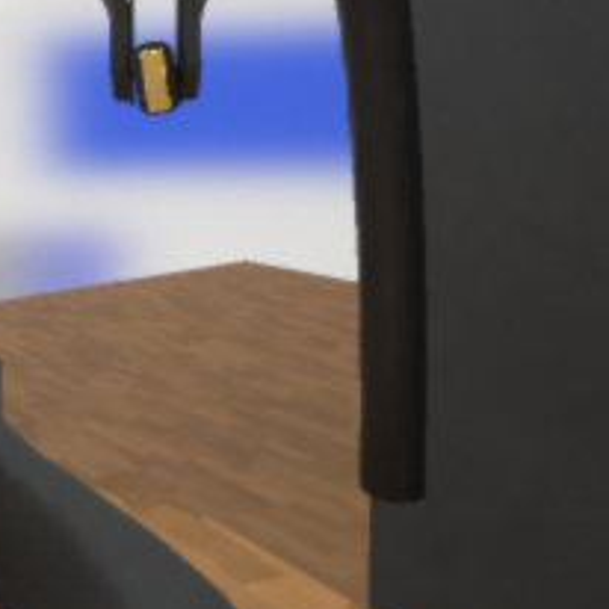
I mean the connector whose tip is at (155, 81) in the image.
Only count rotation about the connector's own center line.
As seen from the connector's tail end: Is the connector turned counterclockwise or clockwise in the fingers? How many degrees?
7.6 degrees clockwise

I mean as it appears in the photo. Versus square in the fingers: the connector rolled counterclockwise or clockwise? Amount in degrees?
7.6 degrees counterclockwise
